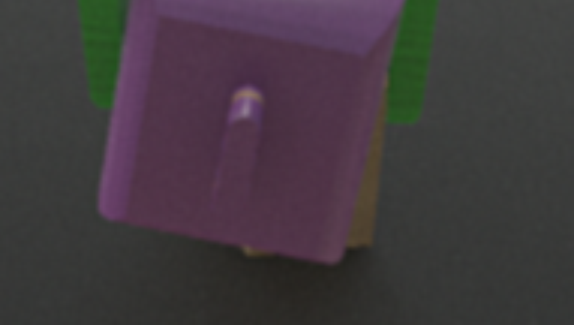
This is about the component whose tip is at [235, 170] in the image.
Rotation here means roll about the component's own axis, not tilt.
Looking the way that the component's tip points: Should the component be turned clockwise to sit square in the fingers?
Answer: Yes
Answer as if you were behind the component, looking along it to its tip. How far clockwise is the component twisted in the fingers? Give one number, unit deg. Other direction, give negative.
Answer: -9
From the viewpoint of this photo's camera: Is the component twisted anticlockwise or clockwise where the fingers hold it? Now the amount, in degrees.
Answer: Clockwise, 9 degrees
